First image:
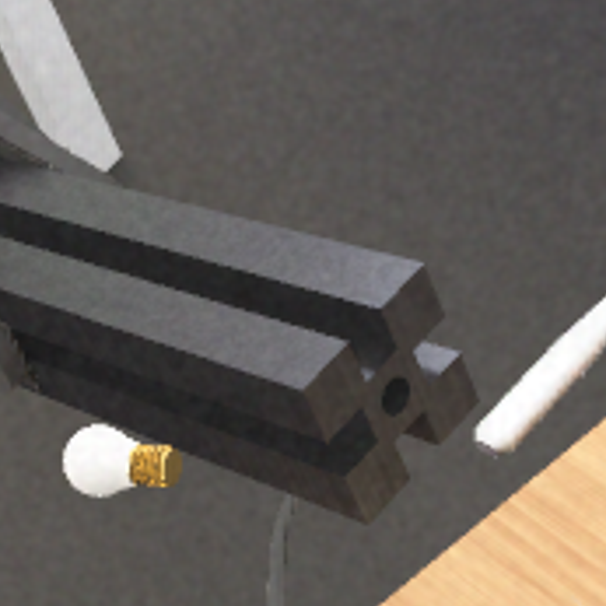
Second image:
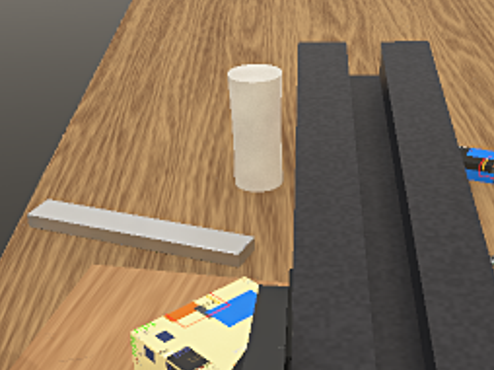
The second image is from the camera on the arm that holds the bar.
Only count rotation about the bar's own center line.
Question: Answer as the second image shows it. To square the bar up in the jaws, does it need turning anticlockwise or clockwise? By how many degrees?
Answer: clockwise, 4.2°
